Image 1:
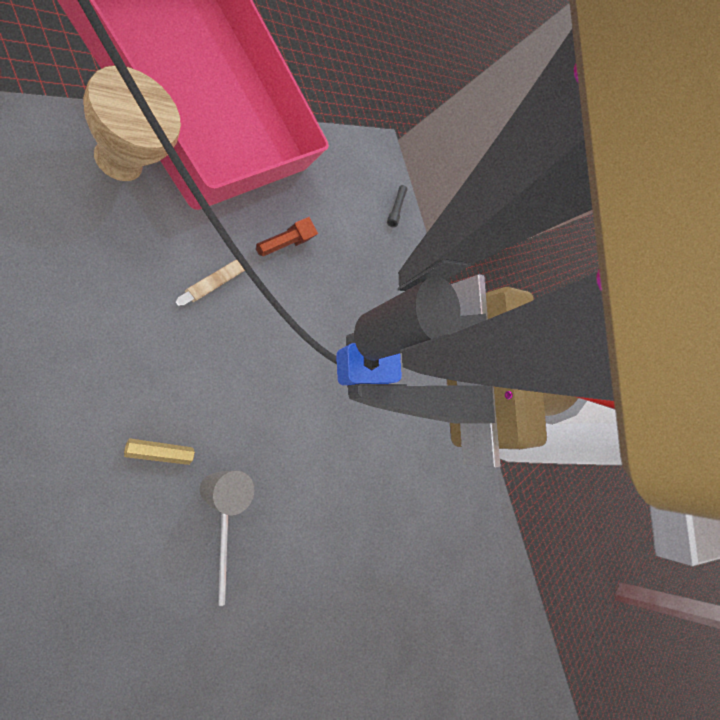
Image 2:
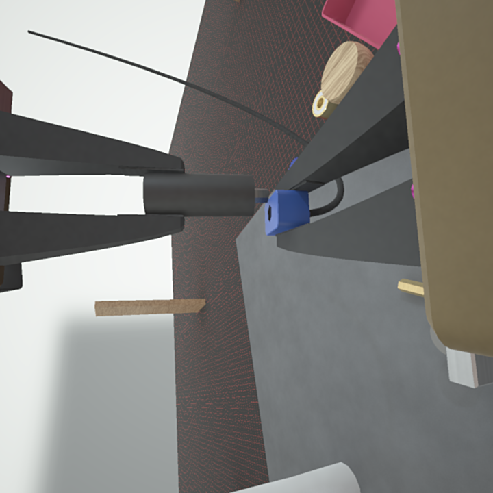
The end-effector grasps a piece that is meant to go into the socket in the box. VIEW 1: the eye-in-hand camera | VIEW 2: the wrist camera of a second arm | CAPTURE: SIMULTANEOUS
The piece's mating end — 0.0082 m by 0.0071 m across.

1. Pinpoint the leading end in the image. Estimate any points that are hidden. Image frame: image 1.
(364, 338)
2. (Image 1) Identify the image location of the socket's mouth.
(371, 361)
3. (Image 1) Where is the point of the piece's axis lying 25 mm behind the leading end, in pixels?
(387, 329)
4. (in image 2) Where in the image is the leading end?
(267, 195)
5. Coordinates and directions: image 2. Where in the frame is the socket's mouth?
(269, 213)
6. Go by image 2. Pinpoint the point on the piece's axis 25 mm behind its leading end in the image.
(221, 195)
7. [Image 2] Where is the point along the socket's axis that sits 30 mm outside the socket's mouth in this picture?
(213, 212)
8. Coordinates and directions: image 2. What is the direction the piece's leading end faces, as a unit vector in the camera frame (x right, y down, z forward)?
[0.99, -0.02, 0.15]
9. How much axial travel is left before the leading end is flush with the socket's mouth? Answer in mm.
0.2 mm
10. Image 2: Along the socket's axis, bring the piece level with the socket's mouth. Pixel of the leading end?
(267, 195)
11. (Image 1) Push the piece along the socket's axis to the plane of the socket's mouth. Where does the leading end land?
(364, 339)
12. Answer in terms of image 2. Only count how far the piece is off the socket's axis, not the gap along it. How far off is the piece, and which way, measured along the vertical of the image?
9.5 mm toward the top
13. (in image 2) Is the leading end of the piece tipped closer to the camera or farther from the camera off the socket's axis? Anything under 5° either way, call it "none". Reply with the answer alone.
none
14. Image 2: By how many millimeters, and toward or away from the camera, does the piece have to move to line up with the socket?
5.9 mm toward the camera.
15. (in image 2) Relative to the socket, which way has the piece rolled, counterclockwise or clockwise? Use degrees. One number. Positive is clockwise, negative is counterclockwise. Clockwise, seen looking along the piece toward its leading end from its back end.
+1
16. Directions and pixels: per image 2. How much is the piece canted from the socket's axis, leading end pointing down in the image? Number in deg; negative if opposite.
-1
